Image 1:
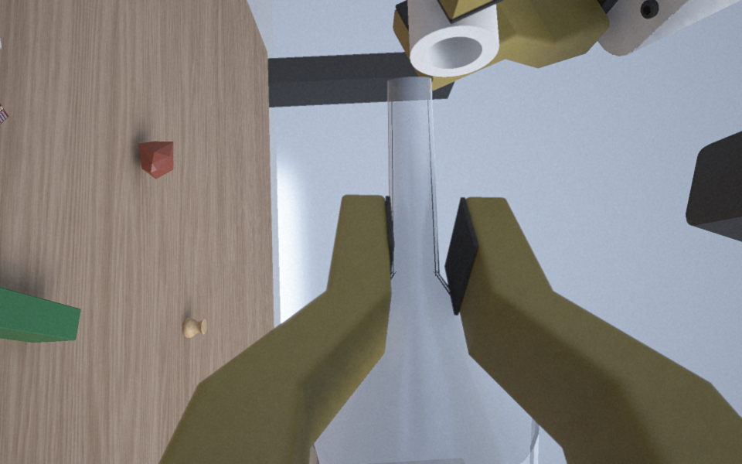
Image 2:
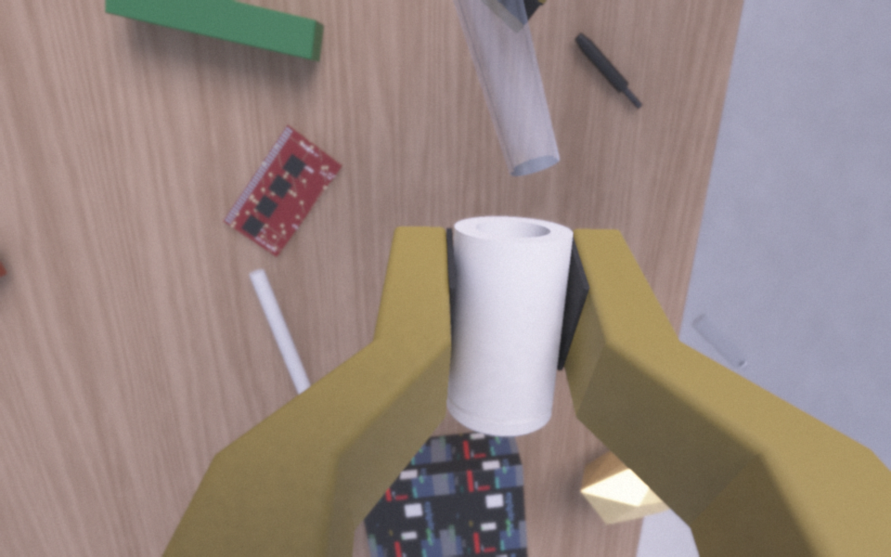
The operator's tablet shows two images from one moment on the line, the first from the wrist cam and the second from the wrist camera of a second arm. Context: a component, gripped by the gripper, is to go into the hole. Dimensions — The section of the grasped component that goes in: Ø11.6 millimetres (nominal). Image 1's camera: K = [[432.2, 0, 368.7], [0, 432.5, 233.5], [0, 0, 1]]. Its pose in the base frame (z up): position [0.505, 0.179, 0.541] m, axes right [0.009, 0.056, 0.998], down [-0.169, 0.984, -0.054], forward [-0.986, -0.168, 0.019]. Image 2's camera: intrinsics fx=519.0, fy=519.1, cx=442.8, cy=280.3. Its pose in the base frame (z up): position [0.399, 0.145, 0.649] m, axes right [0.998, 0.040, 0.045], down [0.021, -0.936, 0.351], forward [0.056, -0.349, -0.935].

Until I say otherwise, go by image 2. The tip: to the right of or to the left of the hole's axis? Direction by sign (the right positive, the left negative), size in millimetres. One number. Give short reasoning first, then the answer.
Tip at (534,166), hole at (513,228)
Gap along the axis ≈ 9.2 mm
Pushed straight in, it lands at (529,216)
Its miss has a component of 15.7 px to the right
Scale that way ≈ 5.63 px/mm
Offset = 15.7 / 5.63 = 2.8 mm
Answer: 2.8
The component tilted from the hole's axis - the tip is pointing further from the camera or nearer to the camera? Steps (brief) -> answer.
If it were straight, the component would be seen about 84° from end-on
It's seen about 78° from end-on
Its back end leans 84 - 78 = 6° nearer to the camera, so its tip points further from the camera
Answer: further
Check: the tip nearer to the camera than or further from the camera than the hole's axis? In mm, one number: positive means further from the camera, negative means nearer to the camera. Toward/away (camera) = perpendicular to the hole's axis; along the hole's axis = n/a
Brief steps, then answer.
Image 2: tip at (534,166), hole at (513,228)
Image 1: tip at (409,80), hole at (453,53)
Let g be the gap along the axis, d the offset away from image 2's camera, and s the offset to the right in image 2
s ≈ 2.8 mm
In image 2 it looks 11.5 mm out along the axis: 0.98 g + 0.21 d = 11.5
In image 1 it looks -9.5 mm across the axis (right is positive): -0.9 d + 0.43 s = -9.5
Solving: g = 9.2 mm, d = 11.9 mm
Answer: 11.9
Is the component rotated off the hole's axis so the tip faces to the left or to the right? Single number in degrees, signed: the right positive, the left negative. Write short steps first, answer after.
Tip at (534,166)
20 mm back along its center line: (503,55)
If it were straight, that would be at (545,48)
The difference has a component of 41.2 px to the left
At about 5.88 px/mm, that's 41.2 / 5.88 = 7.0 mm
Its back end leans asin(7.0 / 20) = 20° that way, so its tip points to the right
Answer: 20
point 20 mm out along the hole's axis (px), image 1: (458,137)
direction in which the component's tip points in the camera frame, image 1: [-0.05, -0.98, -0.20]
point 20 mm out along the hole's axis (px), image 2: (523,103)
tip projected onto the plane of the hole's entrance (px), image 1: (407,40)
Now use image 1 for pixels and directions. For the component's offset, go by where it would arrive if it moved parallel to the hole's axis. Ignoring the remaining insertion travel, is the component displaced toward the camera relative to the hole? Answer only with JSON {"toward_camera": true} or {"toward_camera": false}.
{"toward_camera": true}
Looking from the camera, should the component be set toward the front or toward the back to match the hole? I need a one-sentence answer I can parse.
It should be set toward the back.
